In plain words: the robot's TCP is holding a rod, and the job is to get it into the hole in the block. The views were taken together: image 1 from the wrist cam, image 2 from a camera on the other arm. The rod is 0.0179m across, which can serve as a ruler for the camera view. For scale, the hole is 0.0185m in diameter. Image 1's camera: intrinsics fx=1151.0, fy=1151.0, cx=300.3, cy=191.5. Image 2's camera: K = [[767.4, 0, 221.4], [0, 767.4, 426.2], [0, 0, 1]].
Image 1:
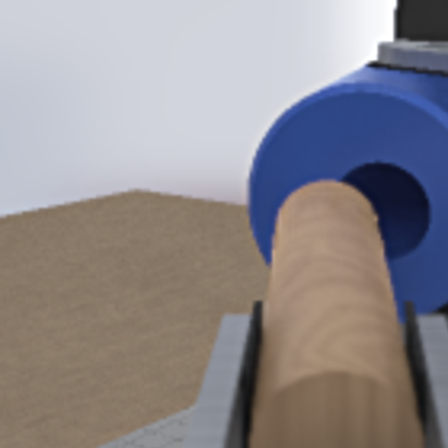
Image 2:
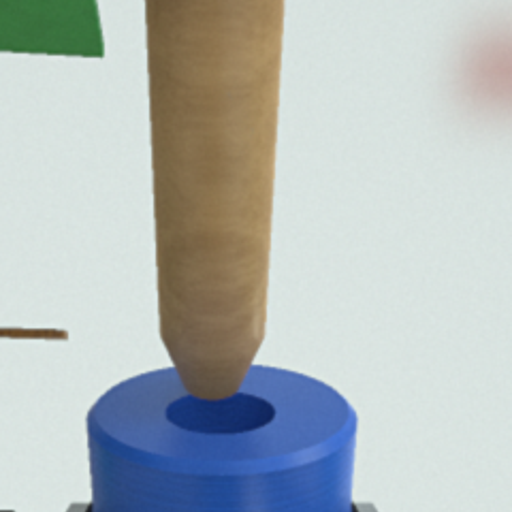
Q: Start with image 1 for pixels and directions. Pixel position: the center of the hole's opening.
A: [380, 212]

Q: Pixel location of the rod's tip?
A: [326, 215]

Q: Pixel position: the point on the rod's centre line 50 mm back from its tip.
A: [330, 305]

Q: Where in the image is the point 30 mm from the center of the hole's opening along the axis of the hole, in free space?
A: [340, 257]

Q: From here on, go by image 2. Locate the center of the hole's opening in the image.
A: [220, 411]

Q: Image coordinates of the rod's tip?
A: [212, 382]

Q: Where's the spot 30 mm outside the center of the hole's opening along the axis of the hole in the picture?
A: [220, 228]

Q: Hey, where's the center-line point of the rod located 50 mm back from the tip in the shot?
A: [214, 84]

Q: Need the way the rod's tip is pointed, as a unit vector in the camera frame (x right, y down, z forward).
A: [-0.01, 0.77, 0.63]

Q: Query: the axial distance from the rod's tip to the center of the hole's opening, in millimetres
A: 1.5 mm

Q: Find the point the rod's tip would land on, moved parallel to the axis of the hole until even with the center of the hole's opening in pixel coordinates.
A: [212, 390]

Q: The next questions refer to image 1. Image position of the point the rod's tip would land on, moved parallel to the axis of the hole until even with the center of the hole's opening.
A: [328, 213]

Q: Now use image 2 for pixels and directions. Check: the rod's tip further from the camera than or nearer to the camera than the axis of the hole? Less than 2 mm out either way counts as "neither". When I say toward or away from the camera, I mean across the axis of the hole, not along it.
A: further

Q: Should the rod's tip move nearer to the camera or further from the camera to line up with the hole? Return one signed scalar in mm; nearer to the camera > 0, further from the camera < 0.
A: 9.7

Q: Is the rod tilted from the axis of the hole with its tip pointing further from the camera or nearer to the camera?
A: further
